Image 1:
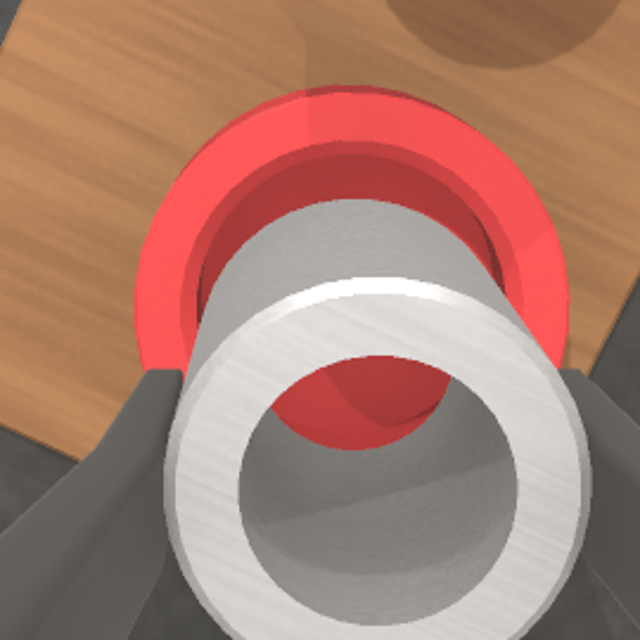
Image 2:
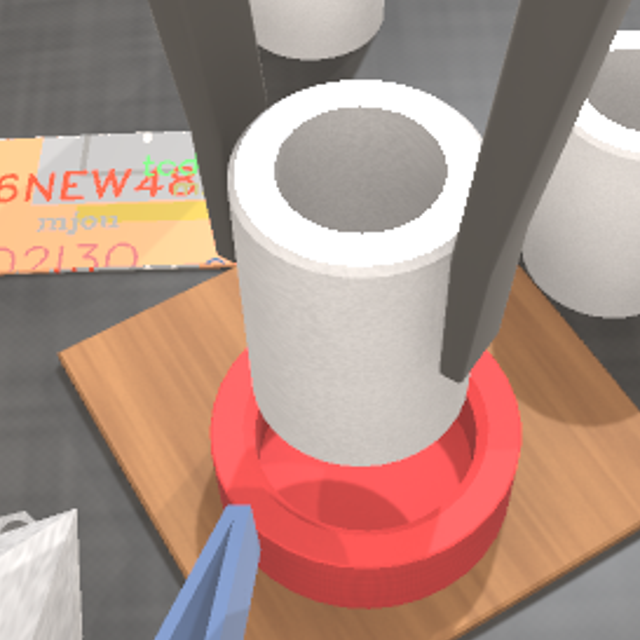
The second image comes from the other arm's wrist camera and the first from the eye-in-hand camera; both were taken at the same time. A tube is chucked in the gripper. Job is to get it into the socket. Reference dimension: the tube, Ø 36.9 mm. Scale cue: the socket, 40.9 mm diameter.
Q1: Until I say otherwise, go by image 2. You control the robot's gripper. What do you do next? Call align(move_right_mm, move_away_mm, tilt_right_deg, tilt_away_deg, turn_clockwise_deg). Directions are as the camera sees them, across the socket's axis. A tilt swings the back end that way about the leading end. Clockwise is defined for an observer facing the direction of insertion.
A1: align(1.0, 0.7, 0, 0, 0)
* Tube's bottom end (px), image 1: (353, 352)
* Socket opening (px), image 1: (351, 311)
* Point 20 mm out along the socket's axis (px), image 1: (358, 346)
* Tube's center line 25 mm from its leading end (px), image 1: (363, 409)
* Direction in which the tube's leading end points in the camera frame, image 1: [0.00, -0.12, 0.99]
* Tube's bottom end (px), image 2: (360, 371)
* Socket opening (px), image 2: (365, 424)
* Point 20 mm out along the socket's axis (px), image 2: (366, 364)
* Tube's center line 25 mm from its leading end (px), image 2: (360, 282)
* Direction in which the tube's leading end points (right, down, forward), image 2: [-0.02, 0.49, 0.87]
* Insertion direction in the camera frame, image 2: [-0.02, 0.48, 0.87]
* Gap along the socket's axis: 18.8 mm
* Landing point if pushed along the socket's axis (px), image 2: (360, 427)
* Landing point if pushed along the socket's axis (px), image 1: (348, 319)
